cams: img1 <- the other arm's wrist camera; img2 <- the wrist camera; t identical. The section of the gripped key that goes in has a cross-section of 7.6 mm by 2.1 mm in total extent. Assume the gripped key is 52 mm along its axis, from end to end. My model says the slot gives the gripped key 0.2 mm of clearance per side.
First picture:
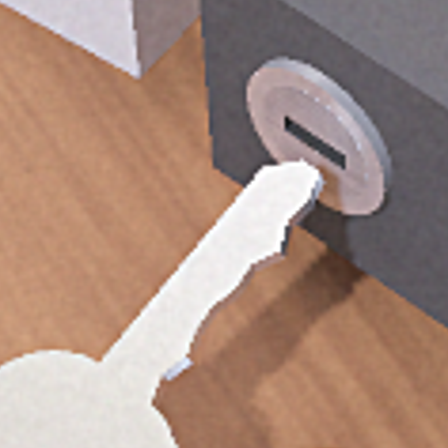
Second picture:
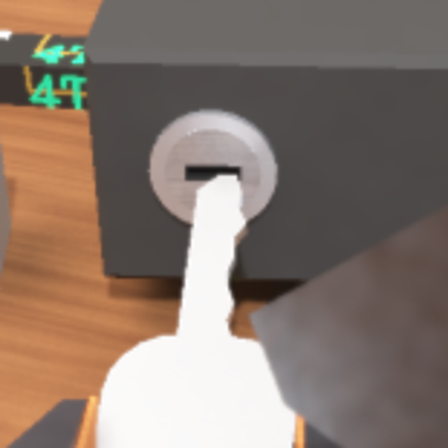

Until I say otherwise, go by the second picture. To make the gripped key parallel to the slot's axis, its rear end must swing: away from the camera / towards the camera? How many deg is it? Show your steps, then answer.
Leading end at (228,180)
30 mm back along its center line: (206,354)
If it were straight, that would be at (209,297)
The difference has a component of 64.4 px away from the camera
At about 6.59 px/mm, that's 64.4 / 6.59 = 9.8 mm
Its rear end leans asin(9.8 / 30) = 19° that way, so its leading end points towards the camera
Final answer: Towards, 19 deg
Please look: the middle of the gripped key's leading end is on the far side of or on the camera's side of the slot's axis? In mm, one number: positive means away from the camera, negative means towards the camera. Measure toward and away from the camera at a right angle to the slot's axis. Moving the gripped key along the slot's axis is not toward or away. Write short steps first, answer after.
The second picture: leading end at (228,180), slot at (212,173)
The first picture: leading end at (313,171), slot at (315,142)
Let g be the gap along the axis, d the offset away from the second picture's camera, and s the offset to the right in the second picture
s ≈ 2.3 mm
In the second picture it looks 0.6 mm out along the axis: 0.47 g + 0.88 d - 0.01 s = 0.6
In the first picture it looks 2.0 mm out along the axis: 0.88 g + 0.45 d - 0.15 s = 2.0
Solving: g = 3.2 mm, d = -1.0 mm
Final answer: -1.0
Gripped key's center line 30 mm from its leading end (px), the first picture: (118,402)
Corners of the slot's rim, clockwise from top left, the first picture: (284,114), (345,155), (345,170), (284,130)
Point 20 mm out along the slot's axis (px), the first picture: (180,265)
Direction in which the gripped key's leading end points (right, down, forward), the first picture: [0.63, -0.77, 0.06]
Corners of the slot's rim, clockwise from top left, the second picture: (184,164), (240,165), (241,181), (185,180)
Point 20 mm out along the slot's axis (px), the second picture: (199,245)
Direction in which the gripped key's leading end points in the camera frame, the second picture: [0.07, -0.82, 0.56]
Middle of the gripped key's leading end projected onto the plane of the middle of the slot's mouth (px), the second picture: (230,170)
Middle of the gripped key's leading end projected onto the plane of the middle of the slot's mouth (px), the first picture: (333,151)
